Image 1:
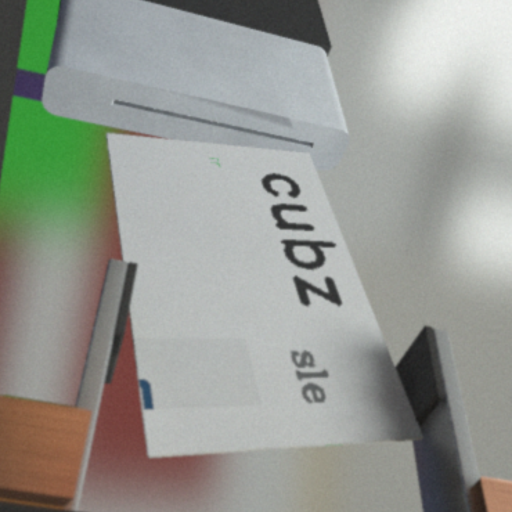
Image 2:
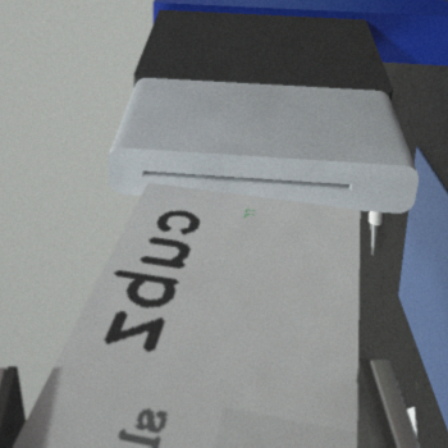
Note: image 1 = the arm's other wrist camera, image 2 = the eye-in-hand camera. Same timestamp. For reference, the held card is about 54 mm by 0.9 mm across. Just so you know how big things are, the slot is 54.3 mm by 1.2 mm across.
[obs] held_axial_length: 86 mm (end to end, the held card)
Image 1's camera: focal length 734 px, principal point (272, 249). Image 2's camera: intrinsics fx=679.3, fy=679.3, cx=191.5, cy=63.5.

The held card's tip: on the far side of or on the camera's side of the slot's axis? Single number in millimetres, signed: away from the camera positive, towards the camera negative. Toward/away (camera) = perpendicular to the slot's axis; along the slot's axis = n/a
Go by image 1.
0.2
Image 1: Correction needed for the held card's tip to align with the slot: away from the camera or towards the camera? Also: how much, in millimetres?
0.2 mm towards
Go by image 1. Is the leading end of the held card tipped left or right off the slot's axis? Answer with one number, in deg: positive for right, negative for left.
-7.5
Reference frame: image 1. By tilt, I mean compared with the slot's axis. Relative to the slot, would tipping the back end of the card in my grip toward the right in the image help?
No
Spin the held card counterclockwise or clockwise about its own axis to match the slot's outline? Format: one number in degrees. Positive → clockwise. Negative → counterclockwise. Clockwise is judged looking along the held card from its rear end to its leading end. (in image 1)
1.5
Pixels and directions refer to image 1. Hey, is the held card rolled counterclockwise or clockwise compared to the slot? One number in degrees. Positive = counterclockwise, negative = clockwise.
1.5
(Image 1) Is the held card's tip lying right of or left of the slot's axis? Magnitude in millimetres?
1.4 mm left
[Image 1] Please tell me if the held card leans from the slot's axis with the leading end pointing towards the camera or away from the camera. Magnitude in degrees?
2.5° towards
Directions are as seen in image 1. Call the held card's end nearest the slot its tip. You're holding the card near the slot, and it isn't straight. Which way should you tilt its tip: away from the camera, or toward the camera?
away
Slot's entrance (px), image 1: (216, 124)
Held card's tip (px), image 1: (212, 144)
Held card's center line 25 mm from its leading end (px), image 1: (231, 212)
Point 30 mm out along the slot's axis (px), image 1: (222, 201)
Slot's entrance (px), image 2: (245, 180)
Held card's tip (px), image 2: (250, 196)
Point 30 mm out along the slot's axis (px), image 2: (243, 256)
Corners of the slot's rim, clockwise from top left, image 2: (148, 172), (346, 185), (345, 189), (148, 175)
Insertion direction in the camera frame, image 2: [0.09, -0.41, 0.91]
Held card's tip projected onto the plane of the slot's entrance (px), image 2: (250, 178)
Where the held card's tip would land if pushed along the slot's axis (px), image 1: (211, 125)
